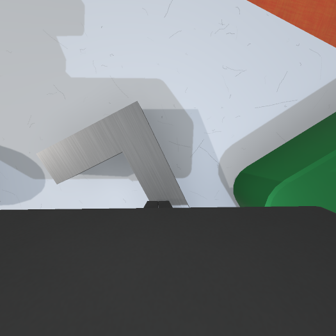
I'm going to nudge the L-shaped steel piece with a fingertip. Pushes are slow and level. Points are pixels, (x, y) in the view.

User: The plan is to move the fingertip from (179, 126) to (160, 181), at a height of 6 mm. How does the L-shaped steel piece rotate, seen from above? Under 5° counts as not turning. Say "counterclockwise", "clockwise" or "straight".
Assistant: clockwise
